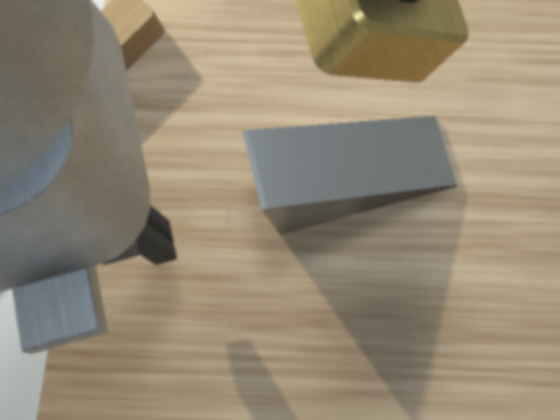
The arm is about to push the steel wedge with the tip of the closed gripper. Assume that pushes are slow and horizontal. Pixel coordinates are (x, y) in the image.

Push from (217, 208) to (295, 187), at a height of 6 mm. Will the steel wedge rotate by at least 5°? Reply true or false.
false
